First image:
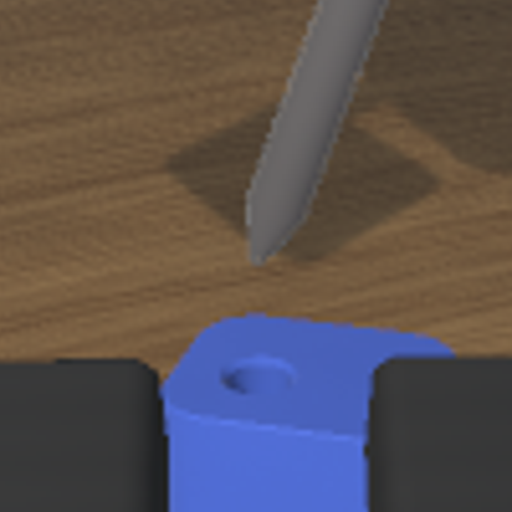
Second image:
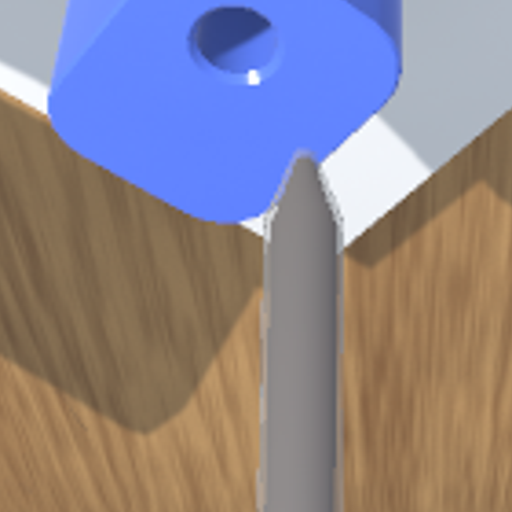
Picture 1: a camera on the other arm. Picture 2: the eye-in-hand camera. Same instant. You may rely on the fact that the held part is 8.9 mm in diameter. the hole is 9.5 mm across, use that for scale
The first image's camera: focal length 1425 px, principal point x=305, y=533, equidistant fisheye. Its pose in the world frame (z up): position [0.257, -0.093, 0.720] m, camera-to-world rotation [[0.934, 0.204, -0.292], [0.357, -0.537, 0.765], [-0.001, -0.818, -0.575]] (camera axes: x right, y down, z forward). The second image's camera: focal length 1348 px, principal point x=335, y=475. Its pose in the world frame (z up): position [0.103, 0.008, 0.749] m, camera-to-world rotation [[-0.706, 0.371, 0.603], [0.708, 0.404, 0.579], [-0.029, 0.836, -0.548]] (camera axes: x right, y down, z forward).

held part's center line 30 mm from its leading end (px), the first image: x=328, y=66
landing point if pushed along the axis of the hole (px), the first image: x=258, y=345
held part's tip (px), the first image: x=256, y=262
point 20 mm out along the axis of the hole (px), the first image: x=256, y=246
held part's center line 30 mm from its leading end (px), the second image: x=301, y=415
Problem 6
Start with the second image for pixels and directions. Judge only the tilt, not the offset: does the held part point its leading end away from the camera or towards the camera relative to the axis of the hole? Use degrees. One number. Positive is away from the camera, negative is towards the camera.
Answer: -22
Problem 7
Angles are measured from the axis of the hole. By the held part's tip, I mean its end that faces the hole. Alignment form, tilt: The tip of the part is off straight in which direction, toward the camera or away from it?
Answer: The tip is off straight by 22° toward the camera.
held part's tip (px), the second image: x=305, y=152
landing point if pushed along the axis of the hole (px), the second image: x=310, y=71
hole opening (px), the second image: x=236, y=46
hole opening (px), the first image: x=258, y=375
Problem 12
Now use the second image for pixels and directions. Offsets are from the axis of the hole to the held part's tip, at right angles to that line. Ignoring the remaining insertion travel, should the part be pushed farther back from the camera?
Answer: No.
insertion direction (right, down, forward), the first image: [0.00, 0.82, 0.57]
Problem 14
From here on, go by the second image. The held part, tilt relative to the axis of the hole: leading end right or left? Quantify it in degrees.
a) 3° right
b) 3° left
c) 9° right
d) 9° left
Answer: b
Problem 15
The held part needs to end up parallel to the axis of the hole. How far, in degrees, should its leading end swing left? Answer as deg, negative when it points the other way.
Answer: -3
